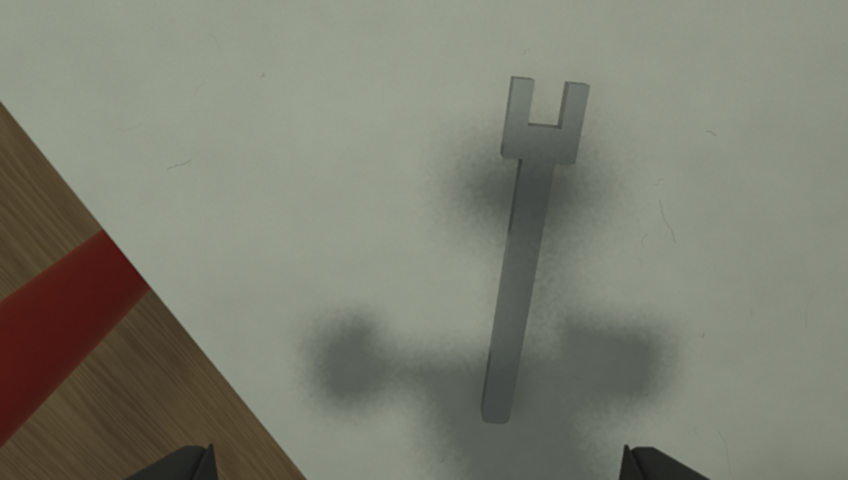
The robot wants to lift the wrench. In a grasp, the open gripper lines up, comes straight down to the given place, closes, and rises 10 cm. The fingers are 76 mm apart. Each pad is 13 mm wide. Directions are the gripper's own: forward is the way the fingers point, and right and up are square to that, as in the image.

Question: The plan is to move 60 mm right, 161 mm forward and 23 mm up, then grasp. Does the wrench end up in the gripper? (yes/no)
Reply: yes

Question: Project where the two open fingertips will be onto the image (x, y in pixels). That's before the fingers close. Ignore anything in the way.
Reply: (471, 151) and (648, 152)

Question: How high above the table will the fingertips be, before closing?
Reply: 5 mm
